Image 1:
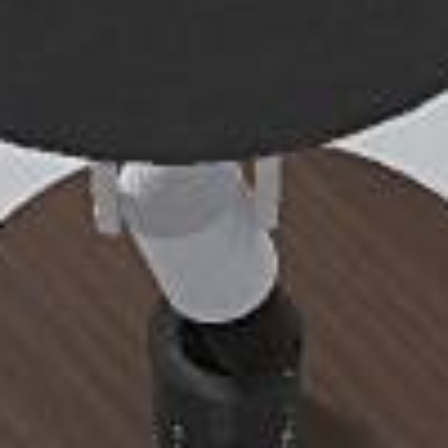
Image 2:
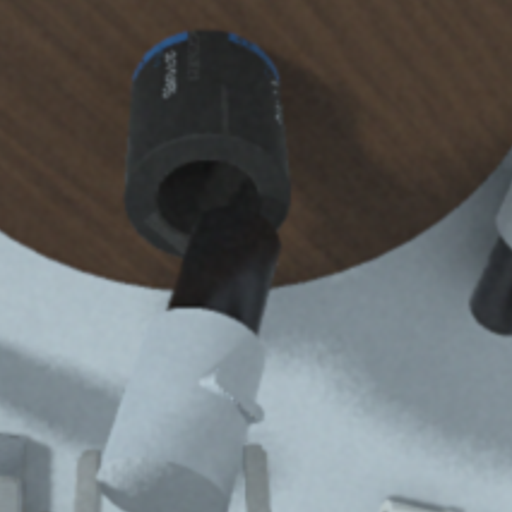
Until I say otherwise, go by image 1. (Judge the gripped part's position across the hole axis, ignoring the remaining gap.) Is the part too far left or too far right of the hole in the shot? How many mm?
Right, 4.3 mm

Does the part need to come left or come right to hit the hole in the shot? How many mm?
Left, 4.3 mm

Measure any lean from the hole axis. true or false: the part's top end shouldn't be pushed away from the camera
false

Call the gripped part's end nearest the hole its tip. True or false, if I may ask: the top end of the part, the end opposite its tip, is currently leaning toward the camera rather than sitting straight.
True

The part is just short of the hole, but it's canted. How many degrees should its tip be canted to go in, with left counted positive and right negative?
+14°

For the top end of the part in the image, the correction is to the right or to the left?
right

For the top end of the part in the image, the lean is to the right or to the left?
left

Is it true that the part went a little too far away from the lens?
No

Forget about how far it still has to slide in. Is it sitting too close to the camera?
Yes

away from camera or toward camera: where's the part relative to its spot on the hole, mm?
toward camera, 3.4 mm
